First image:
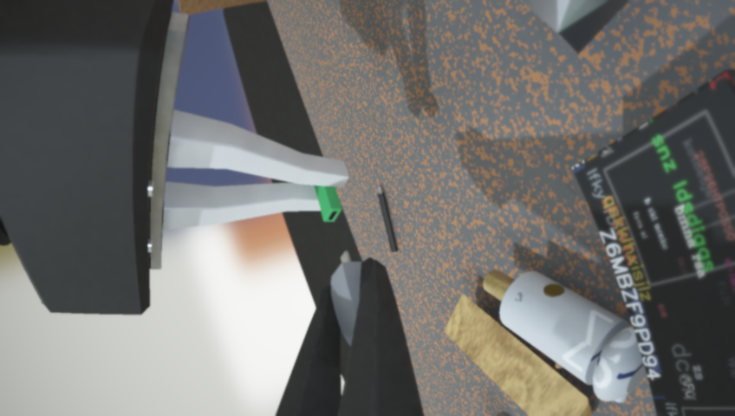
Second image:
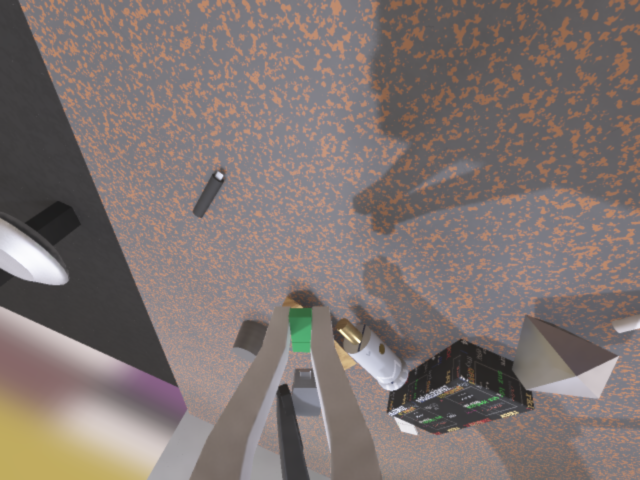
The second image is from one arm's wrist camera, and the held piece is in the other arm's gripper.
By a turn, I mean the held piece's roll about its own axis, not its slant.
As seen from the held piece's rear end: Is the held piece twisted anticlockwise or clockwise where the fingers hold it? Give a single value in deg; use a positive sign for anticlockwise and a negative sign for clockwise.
23

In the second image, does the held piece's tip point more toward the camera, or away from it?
toward

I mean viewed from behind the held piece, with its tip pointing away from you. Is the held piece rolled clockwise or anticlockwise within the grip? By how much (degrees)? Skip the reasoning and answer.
23° anticlockwise

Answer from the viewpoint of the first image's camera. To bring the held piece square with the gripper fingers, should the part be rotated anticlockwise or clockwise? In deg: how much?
23° clockwise

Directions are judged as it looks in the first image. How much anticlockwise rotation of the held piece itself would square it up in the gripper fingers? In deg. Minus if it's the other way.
-23
